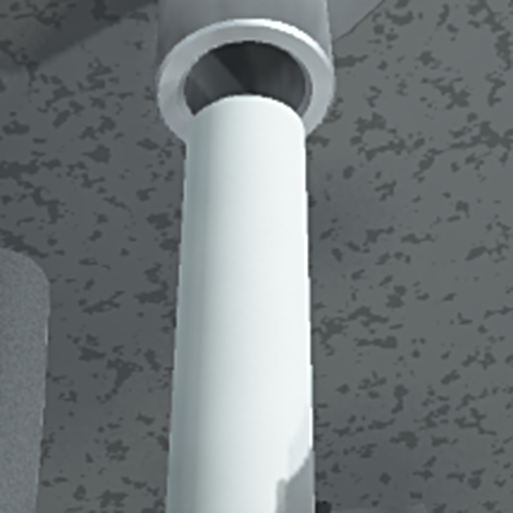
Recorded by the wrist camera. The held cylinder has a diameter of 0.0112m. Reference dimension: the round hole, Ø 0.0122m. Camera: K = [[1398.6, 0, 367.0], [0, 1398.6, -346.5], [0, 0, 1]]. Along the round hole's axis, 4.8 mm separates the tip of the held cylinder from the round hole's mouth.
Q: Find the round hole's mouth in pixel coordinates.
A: (245, 93)
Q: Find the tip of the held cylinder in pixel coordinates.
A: (245, 126)
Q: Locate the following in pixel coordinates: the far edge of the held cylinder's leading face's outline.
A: (247, 157)
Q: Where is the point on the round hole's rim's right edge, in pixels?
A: (306, 89)
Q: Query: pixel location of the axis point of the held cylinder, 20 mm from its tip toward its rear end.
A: (243, 322)
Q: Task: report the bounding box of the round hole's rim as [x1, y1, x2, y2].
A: [183, 45, 305, 139]
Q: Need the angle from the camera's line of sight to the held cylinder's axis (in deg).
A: 52°
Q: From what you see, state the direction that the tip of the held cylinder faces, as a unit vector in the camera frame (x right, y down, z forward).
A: [-0.06, -0.55, 0.84]
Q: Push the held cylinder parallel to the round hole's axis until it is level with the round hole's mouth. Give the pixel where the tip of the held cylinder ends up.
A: (244, 91)
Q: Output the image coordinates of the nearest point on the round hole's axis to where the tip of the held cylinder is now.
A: (246, 128)
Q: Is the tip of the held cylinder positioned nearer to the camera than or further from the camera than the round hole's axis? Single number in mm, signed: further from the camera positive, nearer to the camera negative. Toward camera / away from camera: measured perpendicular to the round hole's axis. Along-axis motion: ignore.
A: 0
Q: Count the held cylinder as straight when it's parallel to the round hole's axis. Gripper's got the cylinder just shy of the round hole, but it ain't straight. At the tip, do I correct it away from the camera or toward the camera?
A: Away
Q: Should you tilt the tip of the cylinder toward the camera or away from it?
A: away
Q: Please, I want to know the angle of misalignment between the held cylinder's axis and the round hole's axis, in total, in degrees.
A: 8°
